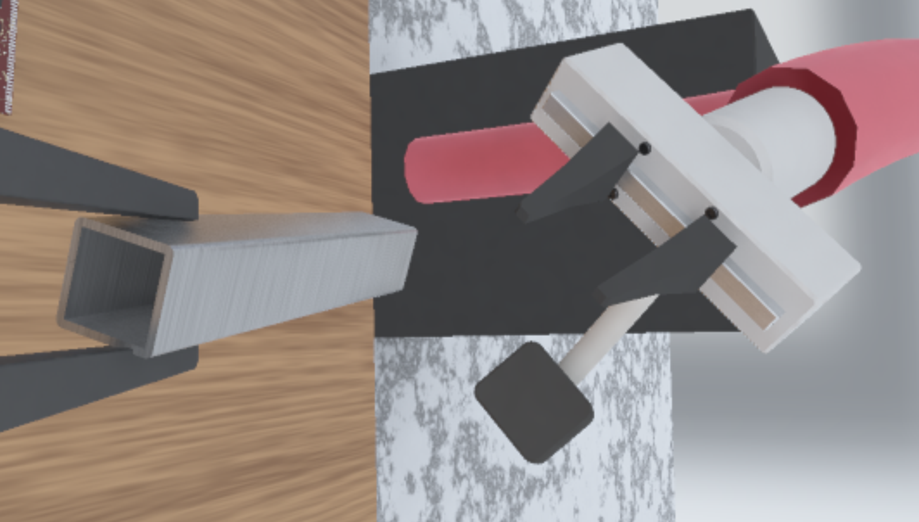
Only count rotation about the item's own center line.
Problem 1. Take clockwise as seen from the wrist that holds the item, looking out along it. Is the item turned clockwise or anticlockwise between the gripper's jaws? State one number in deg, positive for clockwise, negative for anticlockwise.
17
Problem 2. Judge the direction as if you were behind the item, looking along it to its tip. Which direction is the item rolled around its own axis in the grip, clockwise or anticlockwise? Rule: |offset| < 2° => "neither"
clockwise
